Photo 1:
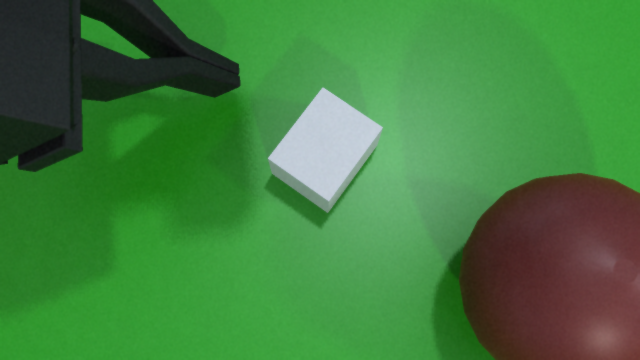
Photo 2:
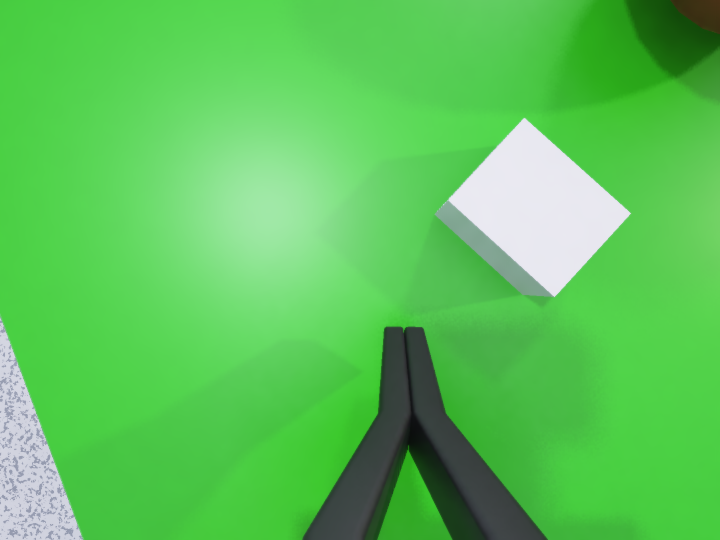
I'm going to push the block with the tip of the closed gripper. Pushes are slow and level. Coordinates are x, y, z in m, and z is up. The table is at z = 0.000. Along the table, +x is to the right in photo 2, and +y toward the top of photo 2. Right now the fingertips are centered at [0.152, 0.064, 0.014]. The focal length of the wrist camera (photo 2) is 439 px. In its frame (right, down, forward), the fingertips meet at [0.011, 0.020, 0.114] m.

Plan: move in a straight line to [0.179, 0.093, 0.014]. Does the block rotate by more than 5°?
No.

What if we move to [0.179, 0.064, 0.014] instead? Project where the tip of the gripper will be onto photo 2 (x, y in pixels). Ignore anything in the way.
[505, 348]

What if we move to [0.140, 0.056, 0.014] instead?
[356, 377]

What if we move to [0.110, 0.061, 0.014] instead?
[240, 357]

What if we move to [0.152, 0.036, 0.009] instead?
[401, 450]
